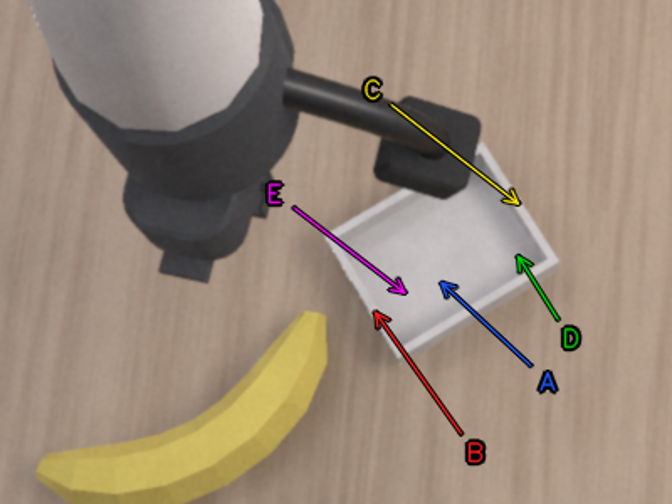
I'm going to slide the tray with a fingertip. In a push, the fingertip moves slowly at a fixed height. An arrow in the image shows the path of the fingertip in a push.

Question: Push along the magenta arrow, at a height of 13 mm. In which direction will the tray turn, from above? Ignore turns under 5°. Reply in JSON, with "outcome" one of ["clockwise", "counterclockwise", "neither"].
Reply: {"outcome": "counterclockwise"}

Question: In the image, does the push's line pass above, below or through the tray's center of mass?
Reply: Below it

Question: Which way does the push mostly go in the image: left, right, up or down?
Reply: right

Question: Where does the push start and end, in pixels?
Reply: From [294, 207] to [404, 292]
